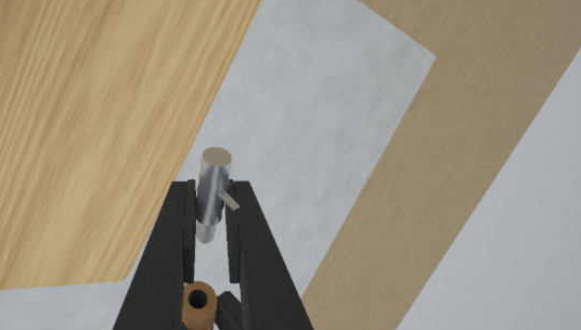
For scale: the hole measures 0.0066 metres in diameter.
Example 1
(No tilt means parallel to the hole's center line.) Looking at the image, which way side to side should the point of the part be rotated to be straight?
Right

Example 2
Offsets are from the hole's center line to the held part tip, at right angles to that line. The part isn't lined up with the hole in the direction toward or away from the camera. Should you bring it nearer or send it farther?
Nearer

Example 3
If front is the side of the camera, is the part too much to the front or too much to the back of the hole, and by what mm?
Too much to the back, 3.5 mm.
